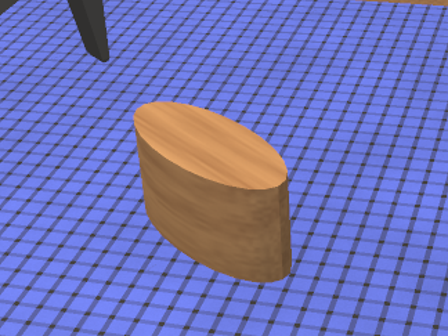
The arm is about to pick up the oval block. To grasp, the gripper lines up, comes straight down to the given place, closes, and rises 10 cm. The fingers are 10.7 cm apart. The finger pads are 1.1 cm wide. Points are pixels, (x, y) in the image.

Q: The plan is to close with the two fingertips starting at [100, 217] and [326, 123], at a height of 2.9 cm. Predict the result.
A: It's held firmly, and lifts cleanly.
